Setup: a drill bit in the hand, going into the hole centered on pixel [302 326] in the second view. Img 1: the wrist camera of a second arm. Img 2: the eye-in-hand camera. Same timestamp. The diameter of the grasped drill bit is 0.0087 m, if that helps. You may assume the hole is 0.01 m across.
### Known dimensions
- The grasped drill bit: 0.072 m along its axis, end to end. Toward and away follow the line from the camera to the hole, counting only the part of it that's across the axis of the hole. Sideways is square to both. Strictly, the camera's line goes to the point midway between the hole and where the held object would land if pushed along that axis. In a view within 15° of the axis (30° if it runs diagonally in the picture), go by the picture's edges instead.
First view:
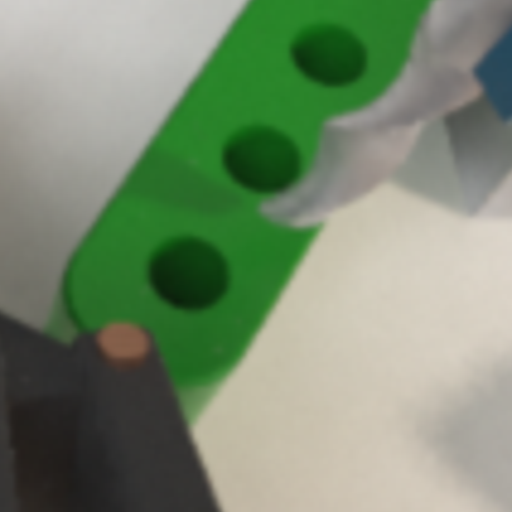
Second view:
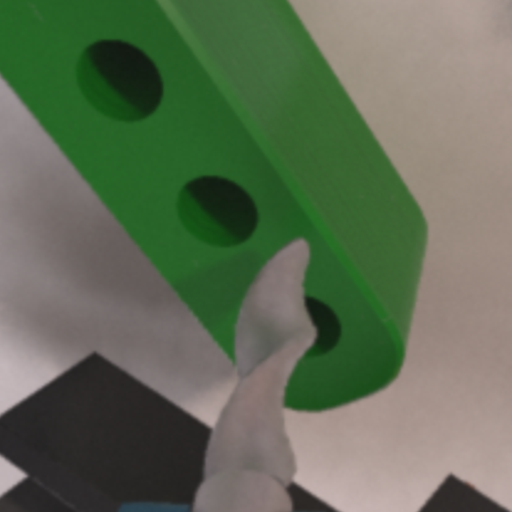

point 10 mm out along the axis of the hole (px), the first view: (208, 235)
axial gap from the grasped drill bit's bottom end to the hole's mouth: 5.7 mm
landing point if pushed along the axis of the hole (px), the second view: (297, 241)
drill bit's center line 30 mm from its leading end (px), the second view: (257, 431)

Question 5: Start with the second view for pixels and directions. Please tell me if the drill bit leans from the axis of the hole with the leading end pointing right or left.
left

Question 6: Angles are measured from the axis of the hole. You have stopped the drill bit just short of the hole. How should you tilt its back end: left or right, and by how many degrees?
Left, 5°
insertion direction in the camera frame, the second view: [0.13, -0.64, 0.76]
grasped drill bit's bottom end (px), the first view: (294, 210)
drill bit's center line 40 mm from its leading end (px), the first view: (471, 36)
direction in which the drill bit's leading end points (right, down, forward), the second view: [0.03, -0.61, 0.79]
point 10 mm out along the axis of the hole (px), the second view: (287, 376)

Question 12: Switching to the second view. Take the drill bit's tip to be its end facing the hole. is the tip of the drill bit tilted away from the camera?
yes
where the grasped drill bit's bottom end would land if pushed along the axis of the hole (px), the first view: (280, 232)
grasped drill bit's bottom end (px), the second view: (288, 267)

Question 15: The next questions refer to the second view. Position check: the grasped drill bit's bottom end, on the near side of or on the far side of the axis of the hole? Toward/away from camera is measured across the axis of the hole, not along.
near side
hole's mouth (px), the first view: (188, 272)
